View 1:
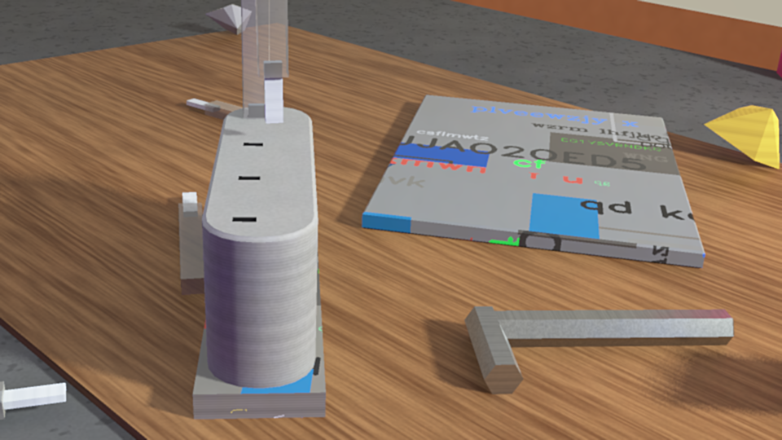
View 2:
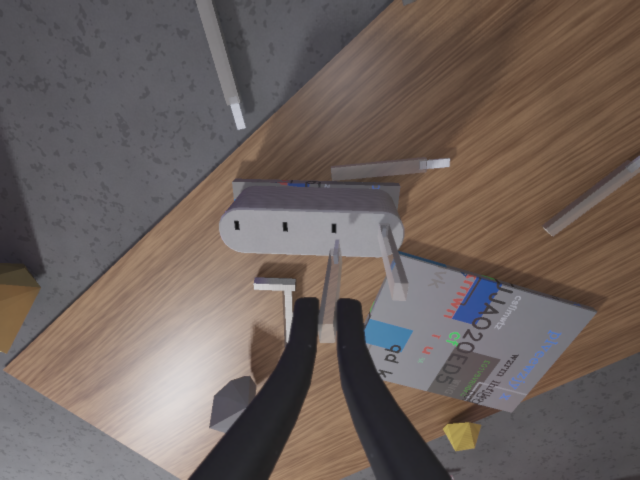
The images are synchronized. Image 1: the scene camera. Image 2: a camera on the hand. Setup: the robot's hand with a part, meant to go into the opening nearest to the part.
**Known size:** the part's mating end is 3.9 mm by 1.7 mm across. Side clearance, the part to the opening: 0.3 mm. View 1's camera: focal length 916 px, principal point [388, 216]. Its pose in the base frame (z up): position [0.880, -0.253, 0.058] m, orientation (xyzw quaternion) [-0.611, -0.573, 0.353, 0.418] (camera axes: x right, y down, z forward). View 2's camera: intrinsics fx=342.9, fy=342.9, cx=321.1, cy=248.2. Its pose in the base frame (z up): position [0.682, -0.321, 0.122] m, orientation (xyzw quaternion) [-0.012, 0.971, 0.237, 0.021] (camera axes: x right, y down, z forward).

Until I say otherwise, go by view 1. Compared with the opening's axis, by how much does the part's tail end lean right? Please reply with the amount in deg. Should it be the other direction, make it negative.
-1

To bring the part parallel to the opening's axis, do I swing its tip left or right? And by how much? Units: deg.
1° left

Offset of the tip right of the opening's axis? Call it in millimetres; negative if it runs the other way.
5

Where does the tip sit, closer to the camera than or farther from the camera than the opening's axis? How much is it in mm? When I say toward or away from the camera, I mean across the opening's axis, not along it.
2 mm farther

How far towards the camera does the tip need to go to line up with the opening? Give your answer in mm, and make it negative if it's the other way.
2

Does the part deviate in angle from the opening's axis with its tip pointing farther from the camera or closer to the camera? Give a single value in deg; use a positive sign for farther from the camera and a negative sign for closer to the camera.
3
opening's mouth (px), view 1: [253, 144]
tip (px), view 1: [274, 121]
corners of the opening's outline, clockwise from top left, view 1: [243, 142], [263, 142], [262, 146], [243, 145]
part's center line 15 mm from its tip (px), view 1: [272, 57]
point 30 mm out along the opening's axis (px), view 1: [251, 11]
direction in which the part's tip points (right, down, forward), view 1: [-0.03, 0.89, 0.45]
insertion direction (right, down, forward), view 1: [-0.05, 0.91, 0.40]
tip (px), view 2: [337, 243]
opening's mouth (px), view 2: [333, 228]
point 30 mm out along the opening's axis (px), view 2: [332, 263]
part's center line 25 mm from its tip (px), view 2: [333, 273]
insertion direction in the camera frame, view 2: [0.05, -0.46, 0.89]
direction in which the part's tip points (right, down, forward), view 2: [0.10, -0.44, 0.89]
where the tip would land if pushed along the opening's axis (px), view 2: [337, 238]
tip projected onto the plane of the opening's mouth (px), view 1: [274, 142]
